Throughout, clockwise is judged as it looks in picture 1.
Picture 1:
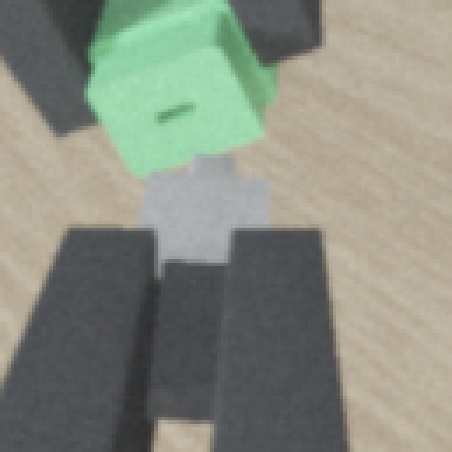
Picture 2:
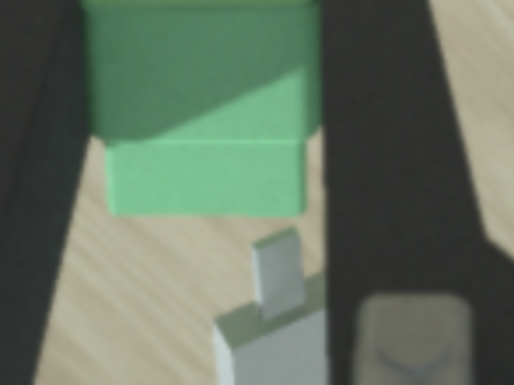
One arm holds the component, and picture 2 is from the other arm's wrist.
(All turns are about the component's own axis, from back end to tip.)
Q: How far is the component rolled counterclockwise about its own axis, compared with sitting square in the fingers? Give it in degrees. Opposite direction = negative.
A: -4.7
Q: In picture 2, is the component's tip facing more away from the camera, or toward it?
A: Toward
